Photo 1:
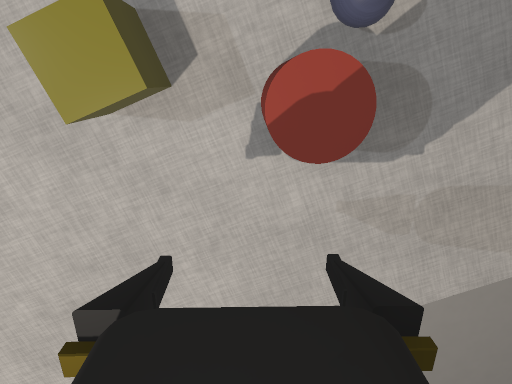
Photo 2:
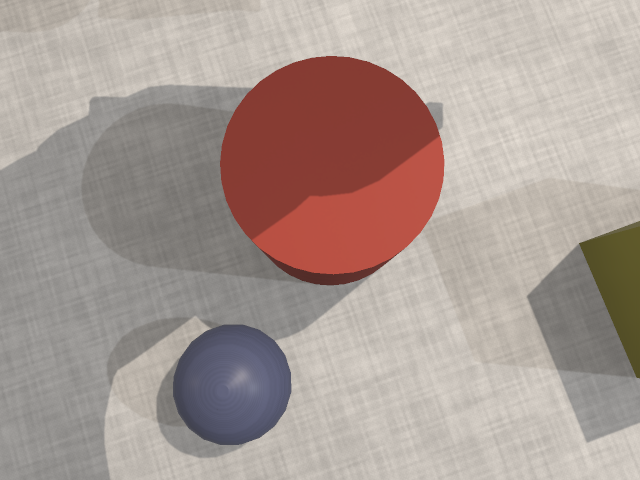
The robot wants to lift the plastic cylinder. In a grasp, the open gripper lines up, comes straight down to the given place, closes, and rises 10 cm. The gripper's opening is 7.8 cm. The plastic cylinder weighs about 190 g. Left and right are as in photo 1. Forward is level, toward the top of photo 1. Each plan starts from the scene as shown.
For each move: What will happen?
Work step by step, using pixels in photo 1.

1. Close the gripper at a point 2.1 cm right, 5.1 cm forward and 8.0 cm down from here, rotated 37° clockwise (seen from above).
Open fingertips: (233, 100) and (321, 169)
Their height above the table: 3.3 cm
Way in: clear.
The fingers overlap it by 2.9 cm from their tips.
They meet a corner or a slope.
That's too steep for friction to hold.
Answer: It slips out as the fingers close.

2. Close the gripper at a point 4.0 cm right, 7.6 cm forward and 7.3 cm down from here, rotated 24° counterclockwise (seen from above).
Open fingertips: (254, 123) and (367, 72)
Their height above the table: 3.9 cm
Way in: clear.
The fingers overlap it by 2.3 cm from their tips.
Width at the pads: 6.4 cm
Once gripped, the pads press on it about 5° from head-on.
Weight: about 190 g
Center of mass: (310, 105), 0.6 cm horizontally from the middle of where it's gripped
The pads can hold that.
Answer: It's held firmly, and lifts cleanly.

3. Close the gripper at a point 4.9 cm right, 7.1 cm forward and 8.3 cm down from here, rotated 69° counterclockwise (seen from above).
Open fingertips: (297, 158) and (345, 48)
Their height above the table: 3.0 cm
Way in: clear.
The fingers overlap it by 3.2 cm from their tips.
Width at the pads: 6.4 cm
Once gripped, the pads press on it about 5° from head-on.
Weight: about 190 g
Center of mass: (310, 105), 0.6 cm horizontally from the middle of where it's gripped
The pads can hold that.
Answer: It's held firmly, and lifts cleanly.
